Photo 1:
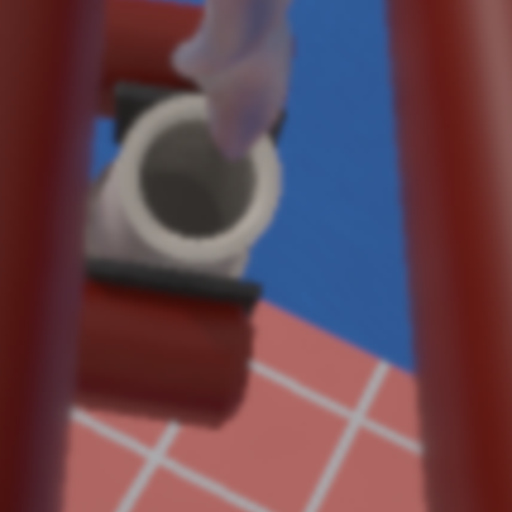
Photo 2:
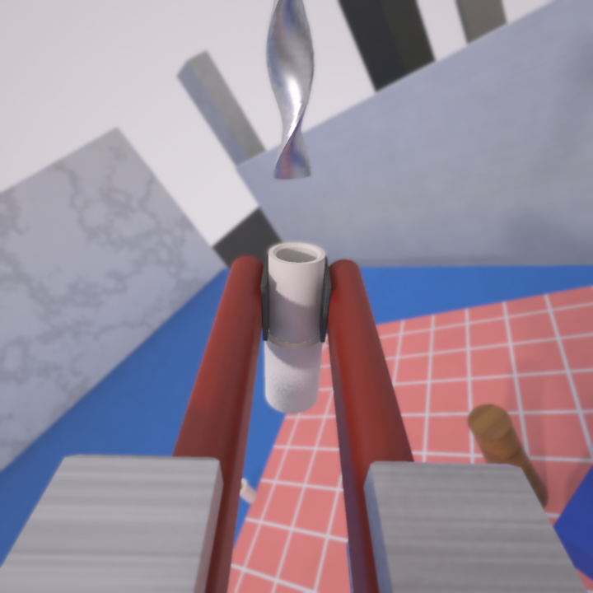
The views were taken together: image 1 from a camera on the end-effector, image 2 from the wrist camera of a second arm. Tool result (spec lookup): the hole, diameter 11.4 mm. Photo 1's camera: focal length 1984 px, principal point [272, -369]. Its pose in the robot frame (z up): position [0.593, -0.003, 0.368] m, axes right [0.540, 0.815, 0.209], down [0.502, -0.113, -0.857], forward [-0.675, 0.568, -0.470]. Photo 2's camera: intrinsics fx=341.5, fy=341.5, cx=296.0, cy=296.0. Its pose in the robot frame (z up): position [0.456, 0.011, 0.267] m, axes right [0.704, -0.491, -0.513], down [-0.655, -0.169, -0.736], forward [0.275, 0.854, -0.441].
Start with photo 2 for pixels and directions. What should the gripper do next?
Swing the grasped bit's rear end 3 deg right and 9 deg to the far side, pivoting on its leading end. Shift the grasped bit 1.7 mm right. Then push it straight in.
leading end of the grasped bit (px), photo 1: [231, 105]
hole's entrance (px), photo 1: [199, 176]
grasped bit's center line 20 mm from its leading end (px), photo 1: [234, 20]
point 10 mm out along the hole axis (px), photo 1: [215, 151]
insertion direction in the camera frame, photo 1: [-0.17, 0.46, 0.87]
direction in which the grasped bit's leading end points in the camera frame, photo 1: [-0.03, 0.53, 0.85]
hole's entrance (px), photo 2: [296, 252]
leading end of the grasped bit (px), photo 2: [292, 175]
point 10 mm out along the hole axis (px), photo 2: [298, 216]
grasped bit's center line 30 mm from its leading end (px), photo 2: [289, 13]
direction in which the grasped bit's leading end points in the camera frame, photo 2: [0.02, 0.78, 0.63]
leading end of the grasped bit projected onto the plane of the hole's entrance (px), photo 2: [290, 252]
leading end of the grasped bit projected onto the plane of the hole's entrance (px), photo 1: [198, 158]
